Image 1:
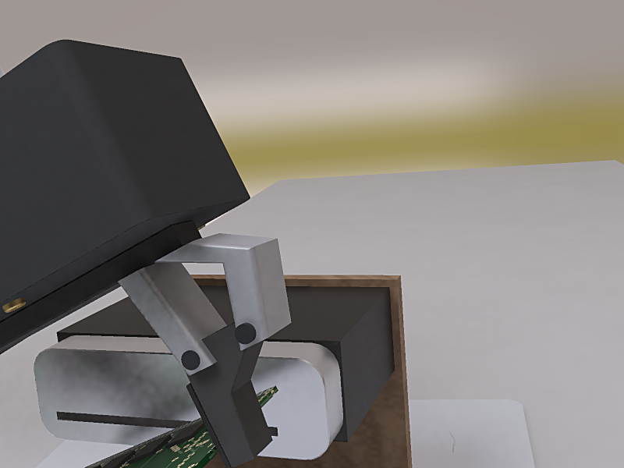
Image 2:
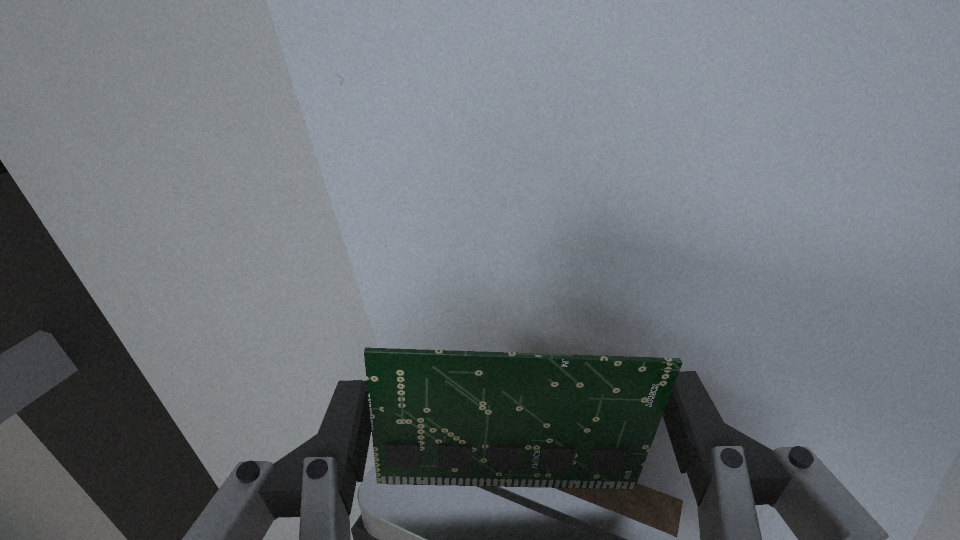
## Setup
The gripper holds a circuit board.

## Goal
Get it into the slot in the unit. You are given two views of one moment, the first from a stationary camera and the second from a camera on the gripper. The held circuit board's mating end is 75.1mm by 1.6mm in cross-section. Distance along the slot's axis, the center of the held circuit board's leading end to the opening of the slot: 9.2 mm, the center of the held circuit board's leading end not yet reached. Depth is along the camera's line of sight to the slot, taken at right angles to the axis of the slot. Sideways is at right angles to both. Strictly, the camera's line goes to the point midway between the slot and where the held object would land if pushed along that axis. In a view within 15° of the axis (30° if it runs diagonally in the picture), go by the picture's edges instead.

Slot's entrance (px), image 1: (161, 423)
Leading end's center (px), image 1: (175, 430)
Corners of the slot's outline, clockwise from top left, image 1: (59, 412), (273, 427), (274, 435), (60, 419)
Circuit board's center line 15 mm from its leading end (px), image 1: (147, 455)
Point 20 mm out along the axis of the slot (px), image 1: (126, 452)
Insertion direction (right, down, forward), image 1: [0.33, -0.19, 0.93]
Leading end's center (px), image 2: (506, 484)
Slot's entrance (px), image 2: (540, 508)
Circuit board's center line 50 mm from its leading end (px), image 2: (524, 362)
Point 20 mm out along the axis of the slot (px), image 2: (545, 469)
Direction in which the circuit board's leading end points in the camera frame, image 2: [-0.06, 0.81, 0.58]
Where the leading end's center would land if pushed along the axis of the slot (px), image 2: (506, 502)
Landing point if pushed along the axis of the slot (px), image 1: (190, 418)
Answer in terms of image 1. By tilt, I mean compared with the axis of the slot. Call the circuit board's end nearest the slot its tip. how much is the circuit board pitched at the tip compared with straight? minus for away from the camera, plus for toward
+3°
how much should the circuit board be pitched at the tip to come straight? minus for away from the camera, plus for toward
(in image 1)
-3°
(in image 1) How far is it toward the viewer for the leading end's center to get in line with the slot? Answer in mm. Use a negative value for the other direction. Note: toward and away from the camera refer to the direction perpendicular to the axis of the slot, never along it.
-9.4
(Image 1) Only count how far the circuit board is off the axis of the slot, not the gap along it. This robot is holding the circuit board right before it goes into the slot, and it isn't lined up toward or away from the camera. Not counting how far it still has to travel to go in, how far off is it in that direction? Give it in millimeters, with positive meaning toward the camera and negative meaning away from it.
+9.4 mm
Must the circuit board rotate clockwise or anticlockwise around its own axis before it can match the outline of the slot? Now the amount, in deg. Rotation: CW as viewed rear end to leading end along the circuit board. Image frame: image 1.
Clockwise, 25°
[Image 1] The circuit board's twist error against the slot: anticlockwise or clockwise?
The twist error is anticlockwise.
